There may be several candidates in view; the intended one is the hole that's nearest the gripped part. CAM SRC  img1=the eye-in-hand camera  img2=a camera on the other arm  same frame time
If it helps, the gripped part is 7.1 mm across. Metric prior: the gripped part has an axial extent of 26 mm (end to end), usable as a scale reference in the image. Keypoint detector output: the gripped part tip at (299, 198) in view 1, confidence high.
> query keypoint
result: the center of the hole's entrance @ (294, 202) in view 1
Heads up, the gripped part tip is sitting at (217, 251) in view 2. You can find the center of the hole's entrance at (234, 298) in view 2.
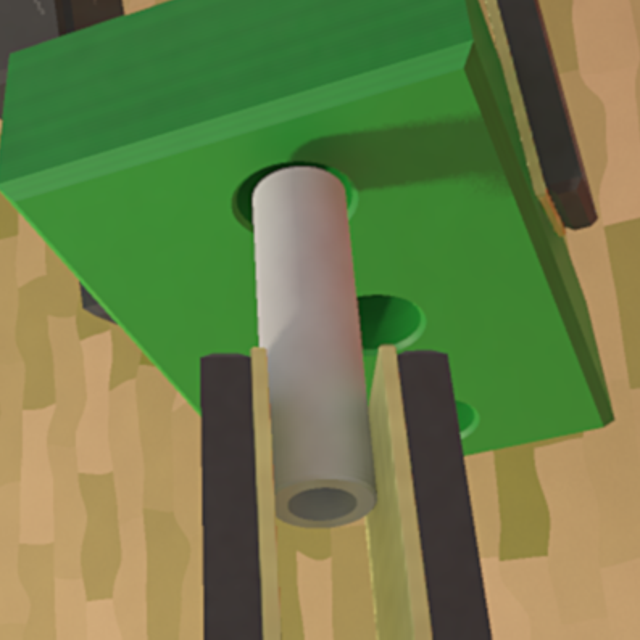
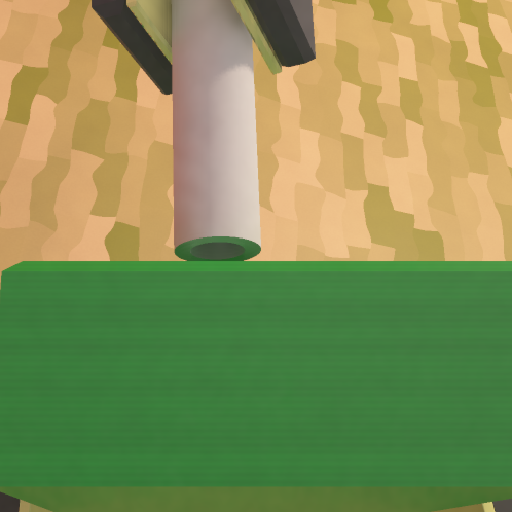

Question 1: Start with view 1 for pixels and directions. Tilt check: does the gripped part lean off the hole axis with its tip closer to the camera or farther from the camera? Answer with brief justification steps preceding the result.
If it were straight, the gripped part would be seen about 51° from end-on
It's seen about 49° from end-on
Its rear end leans 51 - 49 = 2° closer to the camera, so its tip points farther from the camera
=> Farther

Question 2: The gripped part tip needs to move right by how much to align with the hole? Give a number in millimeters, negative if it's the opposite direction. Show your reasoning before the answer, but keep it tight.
Tip at (299, 198), hole at (294, 202)
Gap along the axis ≈ 2.9 mm
Pushed straight in, it lands at (297, 169)
Its miss has a component of 4.9 px right
Scale that way ≈ 12.51 px/mm
Offset = 4.9 / 12.51 = 0.4 mm
=> -0.4

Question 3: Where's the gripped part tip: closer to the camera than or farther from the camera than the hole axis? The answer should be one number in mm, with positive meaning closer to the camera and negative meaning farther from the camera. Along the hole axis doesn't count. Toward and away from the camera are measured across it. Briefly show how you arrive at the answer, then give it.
View 1: tip at (299, 198), hole at (294, 202)
View 2: tip at (217, 251), hole at (234, 298)
Let g be the gap along the axis, d the offset away from view 1's camera, and s the offset to the right in view 1
s ≈ 0.4 mm
In view 1 it looks -0.3 mm out along the axis: 0.78 g + 0.63 d = -0.3
In view 2 it looks 4.0 mm out along the axis: 0.96 g - 0.29 d - 0.06 s = 4.0
Solving: g = 2.9 mm, d = -4.1 mm
=> 4.1

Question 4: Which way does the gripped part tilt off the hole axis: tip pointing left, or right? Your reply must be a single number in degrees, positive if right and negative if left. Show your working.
Tip at (299, 198)
20 mm back along its center line: (316, 421)
If it were straight, that would be at (317, 426)
The difference has a component of 0.7 px left
At about 14.86 px/mm, that's 0.7 / 14.86 = 0.0 mm
Its rear end leans asin(0.0 / 20) = 0° that way
=> 0
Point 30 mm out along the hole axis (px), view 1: (320, 551)
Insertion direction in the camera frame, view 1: [-0.02, -0.78, 0.63]
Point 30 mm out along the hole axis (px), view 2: (226, 3)
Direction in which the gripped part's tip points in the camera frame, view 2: [0.01, 0.96, -0.29]
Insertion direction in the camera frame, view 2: [0.00, 0.95, -0.32]
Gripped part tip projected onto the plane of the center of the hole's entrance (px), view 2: (218, 284)
